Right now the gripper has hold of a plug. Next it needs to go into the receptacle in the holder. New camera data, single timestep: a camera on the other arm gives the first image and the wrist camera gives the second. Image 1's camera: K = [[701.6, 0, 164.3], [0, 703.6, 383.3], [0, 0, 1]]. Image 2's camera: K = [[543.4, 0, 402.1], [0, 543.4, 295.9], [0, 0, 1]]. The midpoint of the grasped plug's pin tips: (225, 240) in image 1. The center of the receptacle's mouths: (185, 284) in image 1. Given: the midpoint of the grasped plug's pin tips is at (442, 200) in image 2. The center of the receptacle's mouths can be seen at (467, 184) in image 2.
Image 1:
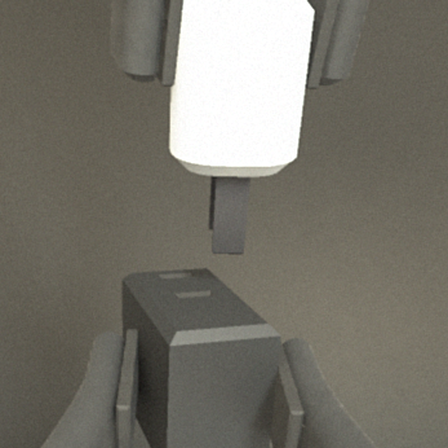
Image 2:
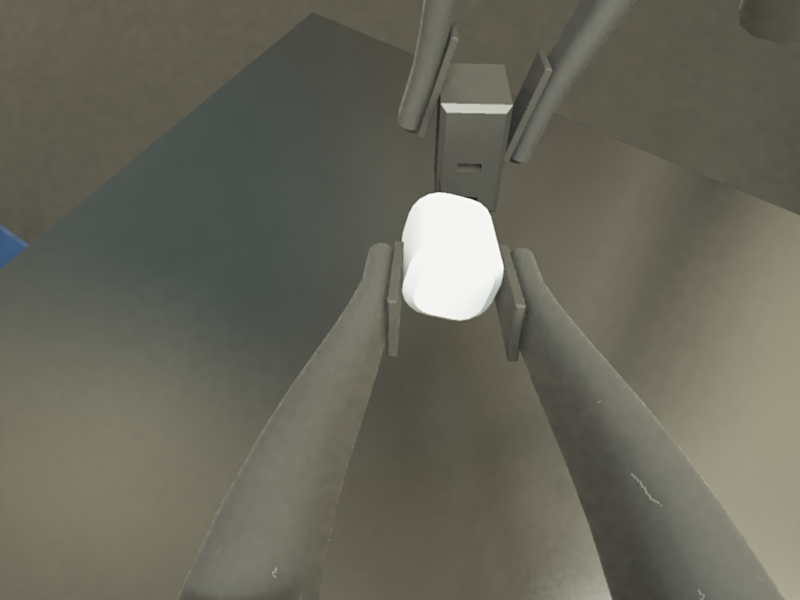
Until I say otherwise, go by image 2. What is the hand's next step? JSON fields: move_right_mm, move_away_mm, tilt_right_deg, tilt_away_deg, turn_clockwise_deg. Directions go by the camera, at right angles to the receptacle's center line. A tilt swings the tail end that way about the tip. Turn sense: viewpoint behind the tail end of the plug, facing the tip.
{"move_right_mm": 8.2, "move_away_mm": 0.9, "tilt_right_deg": -3, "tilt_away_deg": 7, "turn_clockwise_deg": -15}
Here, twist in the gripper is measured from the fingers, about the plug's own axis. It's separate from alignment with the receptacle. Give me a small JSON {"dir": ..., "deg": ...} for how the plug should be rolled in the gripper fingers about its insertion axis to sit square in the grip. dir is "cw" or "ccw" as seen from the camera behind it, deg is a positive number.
{"dir": "ccw", "deg": 15}
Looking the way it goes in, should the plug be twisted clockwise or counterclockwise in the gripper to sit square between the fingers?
It should be twisted counterclockwise in the gripper.
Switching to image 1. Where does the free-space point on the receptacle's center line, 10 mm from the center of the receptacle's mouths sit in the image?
(187, 237)
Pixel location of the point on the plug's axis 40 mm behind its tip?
(240, 25)
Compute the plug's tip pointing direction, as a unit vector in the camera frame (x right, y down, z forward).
[-0.02, 0.83, 0.56]
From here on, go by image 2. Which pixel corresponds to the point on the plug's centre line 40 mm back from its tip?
(451, 275)
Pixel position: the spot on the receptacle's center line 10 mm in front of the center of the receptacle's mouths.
(468, 203)
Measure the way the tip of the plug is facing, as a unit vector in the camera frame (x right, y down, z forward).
[0.00, -0.62, 0.78]
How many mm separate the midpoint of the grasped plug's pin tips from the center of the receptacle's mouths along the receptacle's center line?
9 mm
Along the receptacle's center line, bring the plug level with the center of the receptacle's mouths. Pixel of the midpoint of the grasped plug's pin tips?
(441, 184)
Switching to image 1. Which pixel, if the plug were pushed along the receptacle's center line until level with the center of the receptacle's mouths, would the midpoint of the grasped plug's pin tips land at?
(222, 282)
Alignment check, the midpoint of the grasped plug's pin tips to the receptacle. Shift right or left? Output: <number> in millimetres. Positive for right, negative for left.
-8
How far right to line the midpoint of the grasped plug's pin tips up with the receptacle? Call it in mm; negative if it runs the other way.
-8
